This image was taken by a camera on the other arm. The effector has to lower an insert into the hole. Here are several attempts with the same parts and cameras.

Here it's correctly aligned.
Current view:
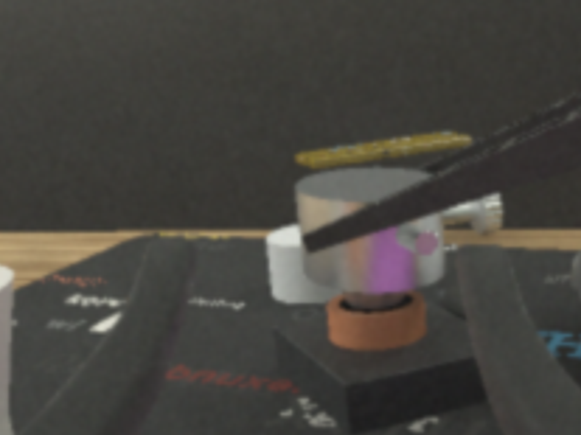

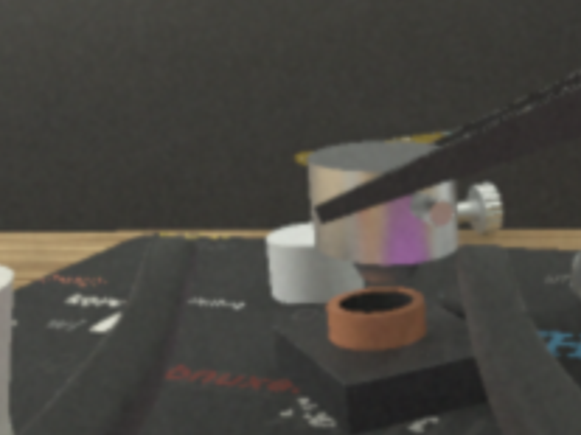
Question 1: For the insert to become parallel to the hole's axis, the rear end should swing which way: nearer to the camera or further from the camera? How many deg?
0°
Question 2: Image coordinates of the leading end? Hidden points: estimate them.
[387, 274]
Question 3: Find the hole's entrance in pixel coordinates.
[375, 301]
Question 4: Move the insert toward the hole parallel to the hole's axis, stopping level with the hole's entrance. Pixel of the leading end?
[389, 301]

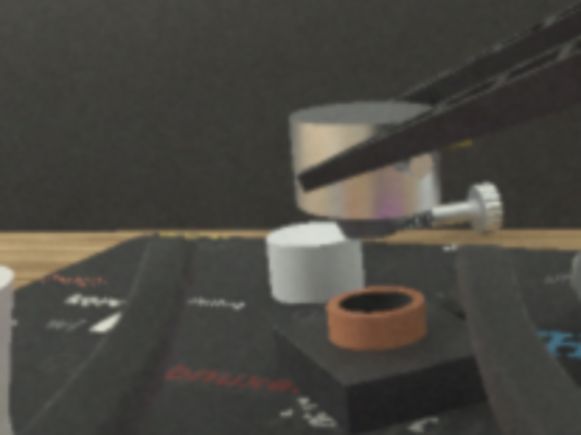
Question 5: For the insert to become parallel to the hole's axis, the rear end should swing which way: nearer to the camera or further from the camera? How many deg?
0°
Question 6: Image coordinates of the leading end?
[370, 233]
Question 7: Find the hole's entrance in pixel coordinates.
[375, 301]
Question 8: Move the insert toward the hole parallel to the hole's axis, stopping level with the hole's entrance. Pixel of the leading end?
[375, 301]

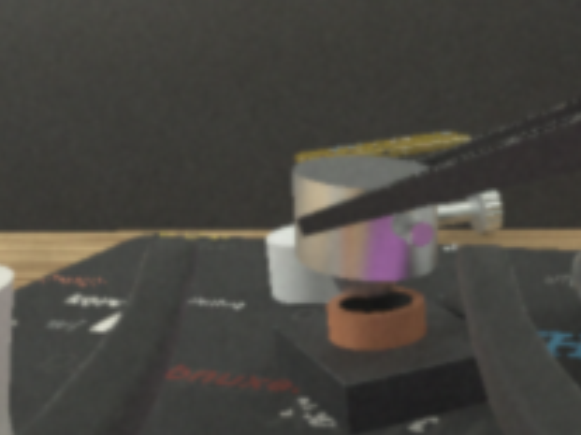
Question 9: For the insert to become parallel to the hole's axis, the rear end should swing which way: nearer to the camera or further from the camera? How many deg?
0°
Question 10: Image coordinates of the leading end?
[365, 288]
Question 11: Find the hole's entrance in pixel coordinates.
[375, 301]
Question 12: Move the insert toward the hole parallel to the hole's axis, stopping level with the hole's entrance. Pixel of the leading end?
[366, 301]

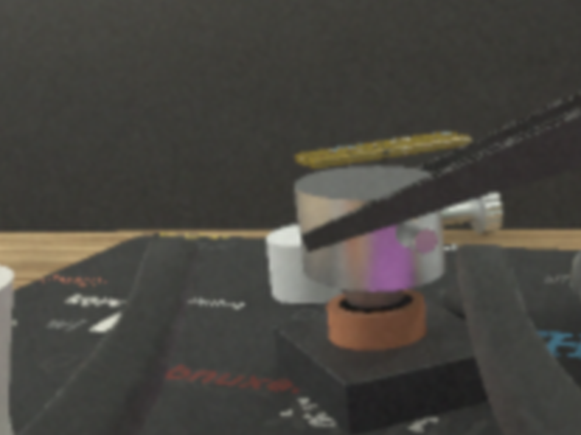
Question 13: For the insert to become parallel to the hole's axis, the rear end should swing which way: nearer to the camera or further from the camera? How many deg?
0°
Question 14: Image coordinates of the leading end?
[375, 298]
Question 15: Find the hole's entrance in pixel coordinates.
[375, 301]
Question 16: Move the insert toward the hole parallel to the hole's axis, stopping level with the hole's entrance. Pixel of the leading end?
[375, 301]

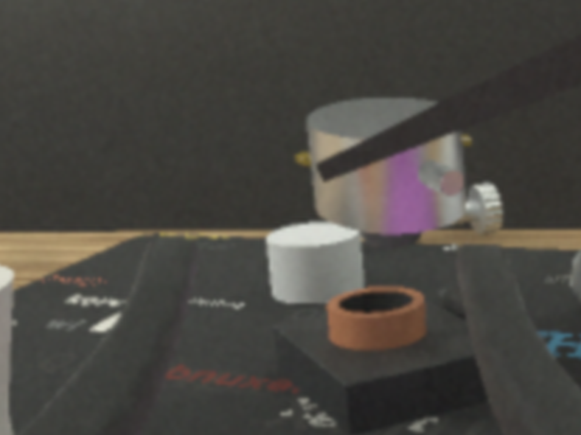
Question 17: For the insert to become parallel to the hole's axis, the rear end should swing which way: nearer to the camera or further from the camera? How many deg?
6° further
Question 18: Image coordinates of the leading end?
[392, 237]
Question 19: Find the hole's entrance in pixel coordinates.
[375, 301]
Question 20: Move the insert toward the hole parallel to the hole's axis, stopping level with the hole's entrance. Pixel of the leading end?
[397, 308]
